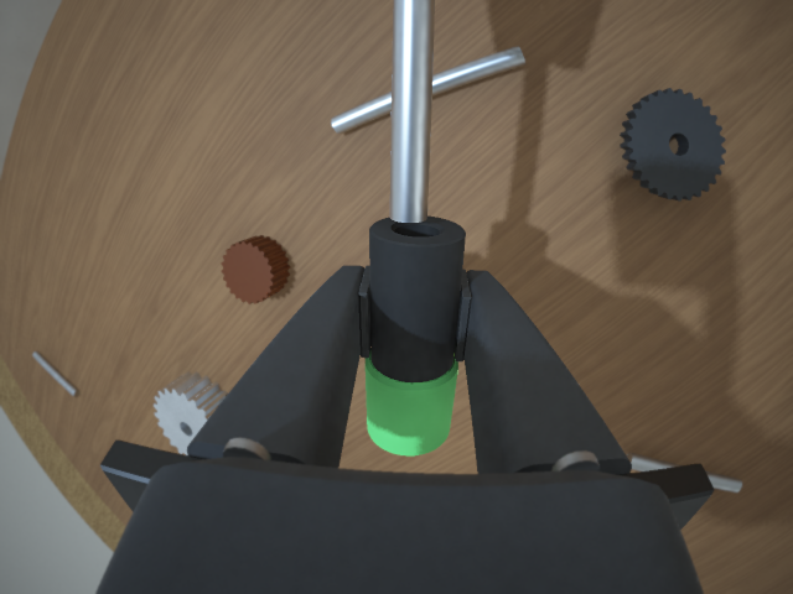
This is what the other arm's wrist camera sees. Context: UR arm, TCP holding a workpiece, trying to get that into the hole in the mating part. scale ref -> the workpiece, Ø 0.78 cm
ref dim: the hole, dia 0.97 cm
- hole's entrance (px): (417, 228)
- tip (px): (408, 217)
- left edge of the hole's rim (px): (394, 227)
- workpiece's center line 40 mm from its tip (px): (413, 21)
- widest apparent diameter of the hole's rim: 46 px
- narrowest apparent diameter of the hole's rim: 14 px
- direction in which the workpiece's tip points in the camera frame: [-0.02, 0.88, 0.47]
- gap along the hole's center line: 2.2 mm
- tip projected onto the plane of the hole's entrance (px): (408, 227)

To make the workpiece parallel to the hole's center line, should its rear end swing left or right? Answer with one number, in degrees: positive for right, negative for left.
0

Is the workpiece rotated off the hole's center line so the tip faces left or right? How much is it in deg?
0 deg
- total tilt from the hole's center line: 0 deg
